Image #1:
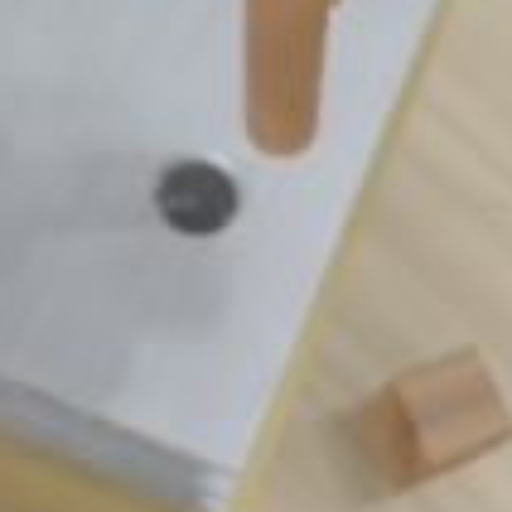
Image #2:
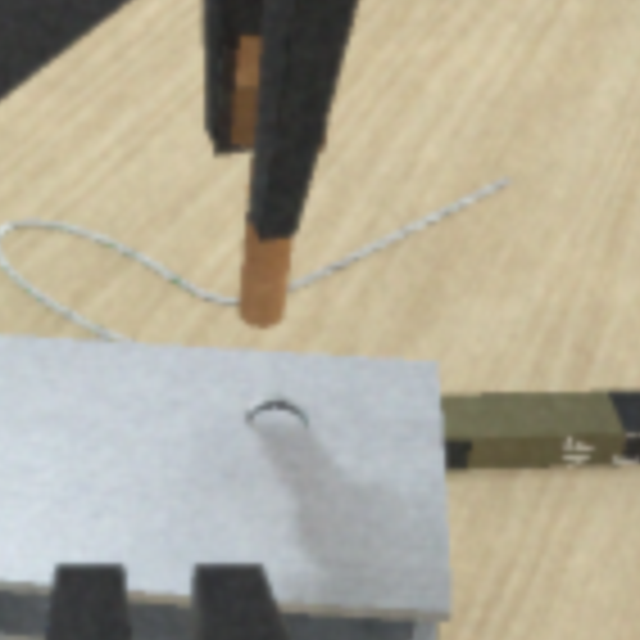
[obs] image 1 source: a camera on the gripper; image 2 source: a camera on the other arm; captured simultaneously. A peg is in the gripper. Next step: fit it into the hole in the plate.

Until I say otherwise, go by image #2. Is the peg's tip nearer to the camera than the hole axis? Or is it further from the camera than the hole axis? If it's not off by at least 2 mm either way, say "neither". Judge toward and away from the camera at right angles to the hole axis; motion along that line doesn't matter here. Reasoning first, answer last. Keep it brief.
Image #2: tip at (260, 315), hole at (277, 416)
Image #1: tip at (281, 128), hole at (197, 193)
Let g be the gap along the axis, d the offset away from image #2's camera, and s the offset to the right in image #2
s ≈ -4.3 mm
In image #2 it looks 17.9 mm out along the axis: 0.73 g + 0.68 d + 0.01 s = 17.9
In image #1 it looks 8.2 mm across the axis (right is positive): 0.97 d - 0.26 s = 8.2
Solving: g = 17.8 mm, d = 7.3 mm
So: Further
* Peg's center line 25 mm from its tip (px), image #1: (286, 19)
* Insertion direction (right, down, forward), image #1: [-0.13, 0.40, 0.91]
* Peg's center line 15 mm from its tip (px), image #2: (267, 253)
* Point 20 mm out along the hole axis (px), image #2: (283, 332)
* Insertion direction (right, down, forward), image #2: [0.05, 0.77, 0.63]
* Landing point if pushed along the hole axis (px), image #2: (256, 388)
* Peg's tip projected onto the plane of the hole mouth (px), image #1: (265, 187)

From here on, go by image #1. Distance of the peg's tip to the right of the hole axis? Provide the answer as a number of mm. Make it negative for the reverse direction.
8.1
